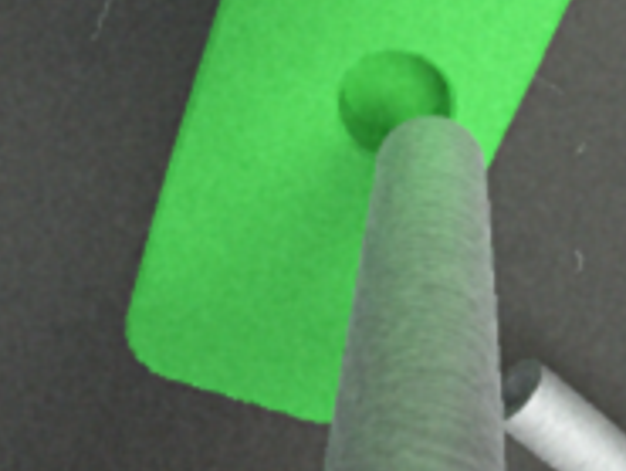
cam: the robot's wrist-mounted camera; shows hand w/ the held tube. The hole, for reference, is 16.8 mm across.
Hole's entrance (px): (395, 107)
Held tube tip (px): (431, 166)
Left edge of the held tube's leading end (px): (377, 168)
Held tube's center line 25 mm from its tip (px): (426, 254)
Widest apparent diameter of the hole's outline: 113 px
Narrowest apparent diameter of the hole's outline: 104 px
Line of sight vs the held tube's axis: 23°
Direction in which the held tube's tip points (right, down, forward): [0.06, -0.65, 0.76]
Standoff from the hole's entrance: 17.5 mm
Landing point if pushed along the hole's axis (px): (426, 121)
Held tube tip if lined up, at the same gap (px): (396, 151)

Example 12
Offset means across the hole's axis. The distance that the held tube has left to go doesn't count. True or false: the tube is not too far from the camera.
False

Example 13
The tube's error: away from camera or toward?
Away from the camera.

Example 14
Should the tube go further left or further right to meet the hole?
left

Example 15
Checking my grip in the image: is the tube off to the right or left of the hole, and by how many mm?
Right, 4.4 mm

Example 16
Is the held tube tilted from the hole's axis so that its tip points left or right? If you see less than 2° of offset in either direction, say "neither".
Right

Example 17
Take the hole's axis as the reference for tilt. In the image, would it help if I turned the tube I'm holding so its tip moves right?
No
